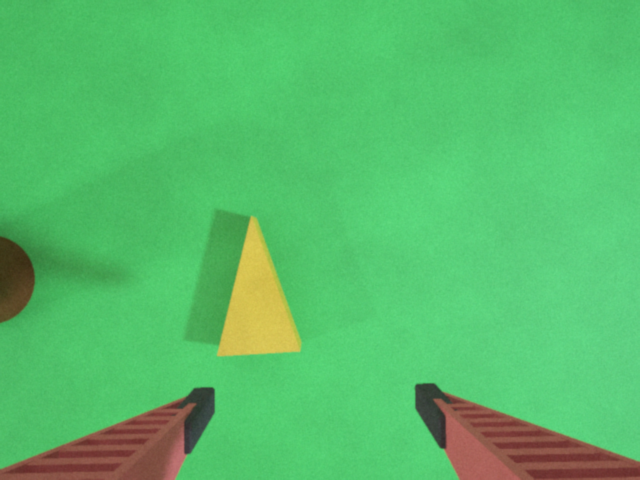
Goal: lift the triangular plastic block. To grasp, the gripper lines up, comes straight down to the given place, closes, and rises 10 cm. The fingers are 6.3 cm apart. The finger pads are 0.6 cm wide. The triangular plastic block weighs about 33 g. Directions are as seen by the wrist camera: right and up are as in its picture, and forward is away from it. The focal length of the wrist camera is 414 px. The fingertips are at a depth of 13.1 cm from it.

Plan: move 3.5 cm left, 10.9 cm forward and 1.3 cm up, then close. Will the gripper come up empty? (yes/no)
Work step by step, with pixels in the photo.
Open fingertips: (202, 304) and (311, 302)
Their height above the table: 1.0 cm
Way in: clear.
The fingers overlap it by 1.2 cm from their tips.
Width at the pads: 3.1 cm
Once gripped, the pads press on it about 15° from head-on.
Weight: about 33 g
Center of mass: (258, 304), 0.1 cm horizontally from the middle of where it's gripped
The pads can hold that.
Answer: no

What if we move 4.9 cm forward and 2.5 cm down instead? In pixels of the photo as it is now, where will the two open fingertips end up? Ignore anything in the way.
(243, 414) and (388, 412)

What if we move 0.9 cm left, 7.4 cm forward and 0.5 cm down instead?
(234, 352) and (361, 350)

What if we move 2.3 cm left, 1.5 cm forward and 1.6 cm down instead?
(161, 430) and (340, 426)

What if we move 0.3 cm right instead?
(226, 400) and (425, 396)
